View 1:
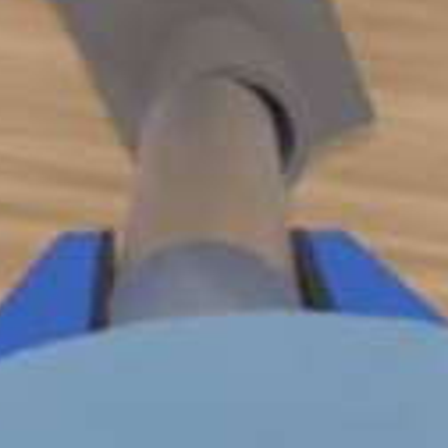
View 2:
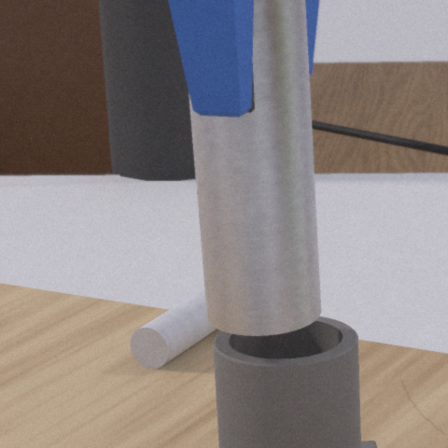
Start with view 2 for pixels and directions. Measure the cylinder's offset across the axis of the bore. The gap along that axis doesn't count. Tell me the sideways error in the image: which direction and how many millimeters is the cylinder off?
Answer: Left, 4 mm

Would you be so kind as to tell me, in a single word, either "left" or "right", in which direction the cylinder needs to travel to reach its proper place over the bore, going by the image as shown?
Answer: right

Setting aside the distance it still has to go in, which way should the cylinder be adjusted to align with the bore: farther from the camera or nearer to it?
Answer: Farther

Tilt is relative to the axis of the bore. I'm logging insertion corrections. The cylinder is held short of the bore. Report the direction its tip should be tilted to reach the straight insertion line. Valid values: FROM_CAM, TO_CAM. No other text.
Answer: TO_CAM
